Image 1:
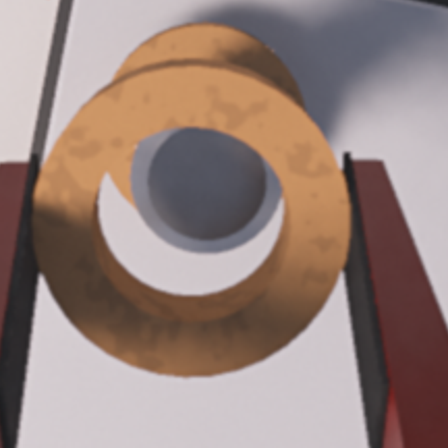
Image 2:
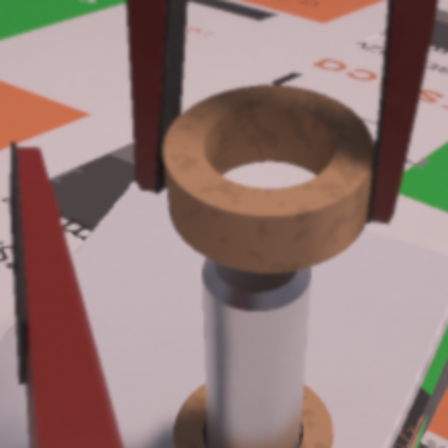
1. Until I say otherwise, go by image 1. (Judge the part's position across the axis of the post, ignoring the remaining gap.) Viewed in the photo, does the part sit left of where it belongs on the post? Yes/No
Yes
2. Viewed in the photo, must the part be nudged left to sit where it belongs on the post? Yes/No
No
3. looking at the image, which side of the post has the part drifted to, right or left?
left
